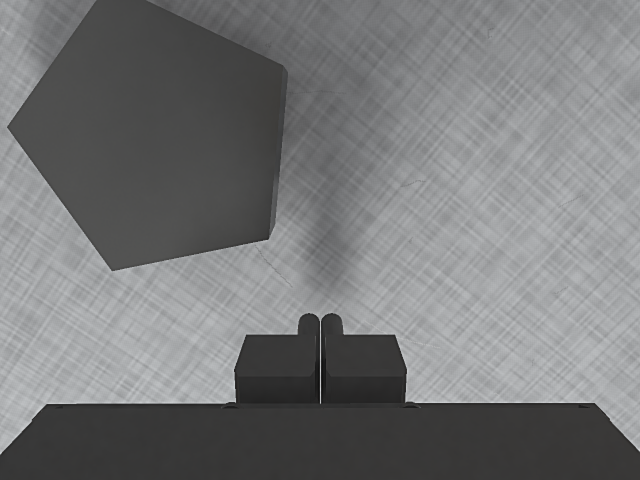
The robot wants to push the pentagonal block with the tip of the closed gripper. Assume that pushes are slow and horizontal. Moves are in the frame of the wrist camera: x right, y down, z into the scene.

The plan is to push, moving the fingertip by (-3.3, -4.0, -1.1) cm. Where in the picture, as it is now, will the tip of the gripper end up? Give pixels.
(199, 208)

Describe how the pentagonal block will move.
It slides along with almost no turn.

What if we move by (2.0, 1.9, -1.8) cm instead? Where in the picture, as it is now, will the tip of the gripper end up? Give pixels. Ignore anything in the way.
(398, 437)

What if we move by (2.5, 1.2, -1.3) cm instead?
(413, 402)
